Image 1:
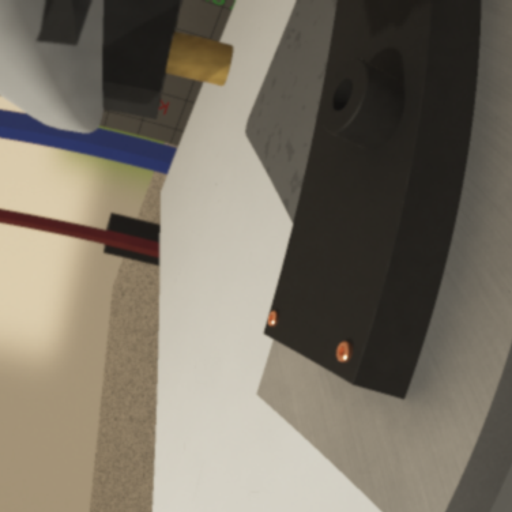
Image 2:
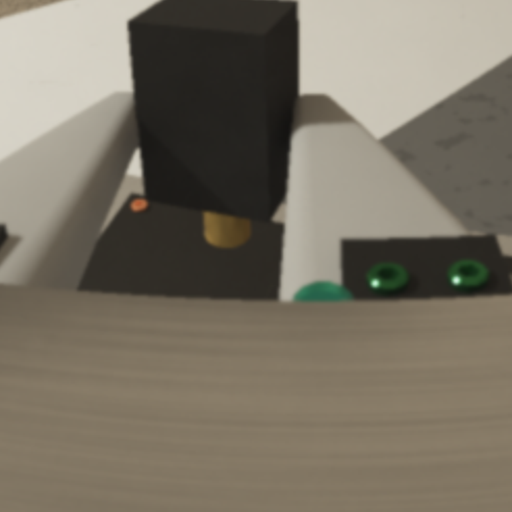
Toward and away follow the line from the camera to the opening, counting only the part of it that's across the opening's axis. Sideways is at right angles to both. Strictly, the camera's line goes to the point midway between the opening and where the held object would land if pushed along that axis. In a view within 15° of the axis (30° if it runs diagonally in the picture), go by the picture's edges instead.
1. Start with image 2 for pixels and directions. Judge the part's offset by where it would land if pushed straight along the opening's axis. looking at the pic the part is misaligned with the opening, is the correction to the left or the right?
to the right

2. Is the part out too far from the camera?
No

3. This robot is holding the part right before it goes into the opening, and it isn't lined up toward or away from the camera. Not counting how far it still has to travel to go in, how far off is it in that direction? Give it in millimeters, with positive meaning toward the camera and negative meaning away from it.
+9 mm

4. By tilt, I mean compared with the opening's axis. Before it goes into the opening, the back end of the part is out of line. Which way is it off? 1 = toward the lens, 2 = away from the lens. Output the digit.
2

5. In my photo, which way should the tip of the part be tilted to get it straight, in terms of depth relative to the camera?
Away from the camera

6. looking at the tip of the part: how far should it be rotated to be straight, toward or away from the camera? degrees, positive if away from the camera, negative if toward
+9°

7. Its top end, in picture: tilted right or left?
right

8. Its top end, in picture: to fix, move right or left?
left
